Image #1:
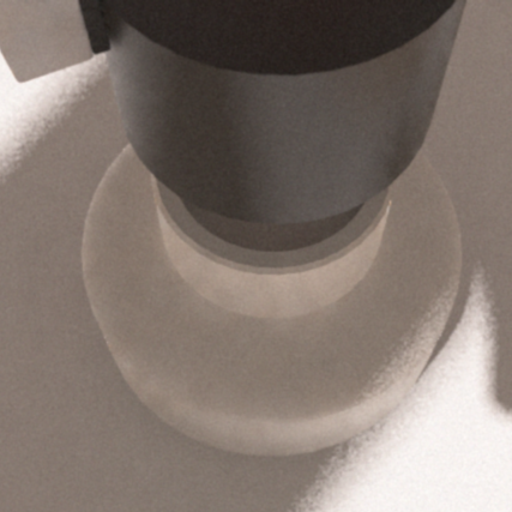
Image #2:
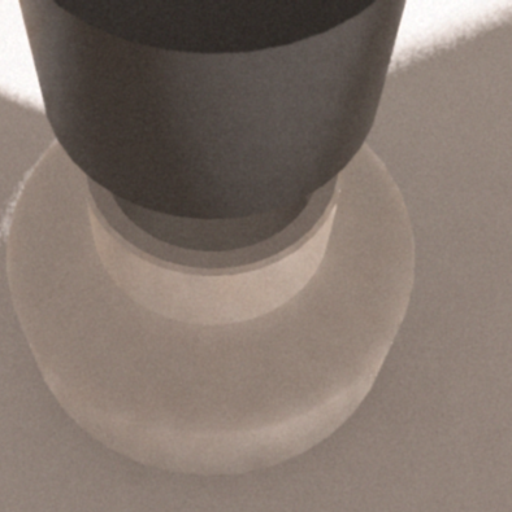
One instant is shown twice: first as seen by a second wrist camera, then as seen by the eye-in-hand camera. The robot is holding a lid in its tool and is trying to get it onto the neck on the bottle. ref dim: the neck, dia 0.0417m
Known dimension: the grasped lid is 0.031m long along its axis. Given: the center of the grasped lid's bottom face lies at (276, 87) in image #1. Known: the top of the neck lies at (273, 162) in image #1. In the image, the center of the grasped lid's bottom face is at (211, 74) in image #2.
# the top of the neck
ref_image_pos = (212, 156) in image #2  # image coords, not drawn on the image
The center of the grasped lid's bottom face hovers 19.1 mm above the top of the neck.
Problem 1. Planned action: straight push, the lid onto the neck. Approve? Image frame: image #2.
Yes. It's lined up and straight, so guide it straight on.
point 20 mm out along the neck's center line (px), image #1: (274, 84)
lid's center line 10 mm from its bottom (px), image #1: (277, 39)
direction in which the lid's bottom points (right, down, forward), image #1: [-0.01, 0.36, 0.93]
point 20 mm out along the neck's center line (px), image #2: (213, 70)
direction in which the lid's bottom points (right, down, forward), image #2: [-0.01, 0.36, 0.93]
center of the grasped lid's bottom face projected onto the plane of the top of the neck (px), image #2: (210, 156)
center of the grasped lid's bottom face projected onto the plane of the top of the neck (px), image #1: (274, 161)
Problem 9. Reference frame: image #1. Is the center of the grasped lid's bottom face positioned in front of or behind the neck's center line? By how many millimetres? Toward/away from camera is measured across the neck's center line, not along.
0.1 mm behind
